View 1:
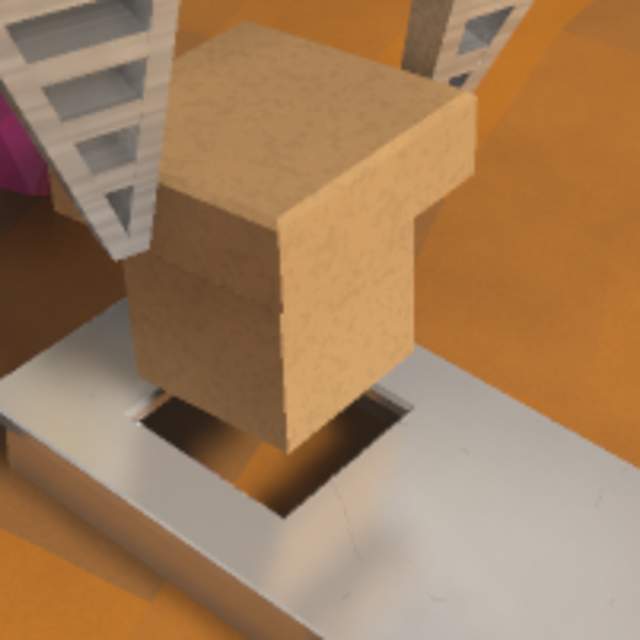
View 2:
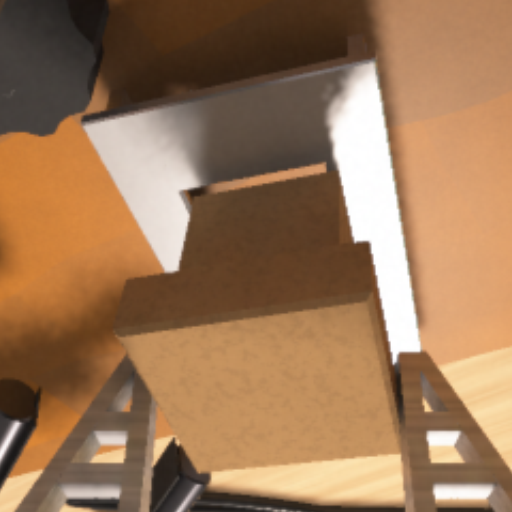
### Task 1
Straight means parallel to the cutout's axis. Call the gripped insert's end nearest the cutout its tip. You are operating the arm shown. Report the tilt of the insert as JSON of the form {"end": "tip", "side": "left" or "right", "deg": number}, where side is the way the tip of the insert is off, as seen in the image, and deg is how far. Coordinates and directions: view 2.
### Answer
{"end": "tip", "side": "right", "deg": 1.9}

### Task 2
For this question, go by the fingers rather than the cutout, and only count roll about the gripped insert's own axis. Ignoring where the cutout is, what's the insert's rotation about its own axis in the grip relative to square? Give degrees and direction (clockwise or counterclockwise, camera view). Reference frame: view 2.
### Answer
14.3° counterclockwise

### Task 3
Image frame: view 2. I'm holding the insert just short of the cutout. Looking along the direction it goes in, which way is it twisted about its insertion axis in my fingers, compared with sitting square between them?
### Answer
Counterclockwise

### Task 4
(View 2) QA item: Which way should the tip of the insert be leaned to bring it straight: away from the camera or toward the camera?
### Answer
The tip should be leaned 6.9° toward the camera.

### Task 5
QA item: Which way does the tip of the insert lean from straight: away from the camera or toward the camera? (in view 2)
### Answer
The tip leans 6.9° away from the camera.

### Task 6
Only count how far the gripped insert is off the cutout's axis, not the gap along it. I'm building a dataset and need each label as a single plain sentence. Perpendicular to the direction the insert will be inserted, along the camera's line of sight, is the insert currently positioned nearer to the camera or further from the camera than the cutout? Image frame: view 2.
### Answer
It is positioned nearer to the camera.

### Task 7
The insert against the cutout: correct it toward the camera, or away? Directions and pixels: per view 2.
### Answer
away

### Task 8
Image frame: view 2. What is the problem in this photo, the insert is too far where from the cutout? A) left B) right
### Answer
B

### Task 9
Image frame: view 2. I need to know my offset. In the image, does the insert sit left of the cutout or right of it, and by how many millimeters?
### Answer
Right of it, 2.5 mm
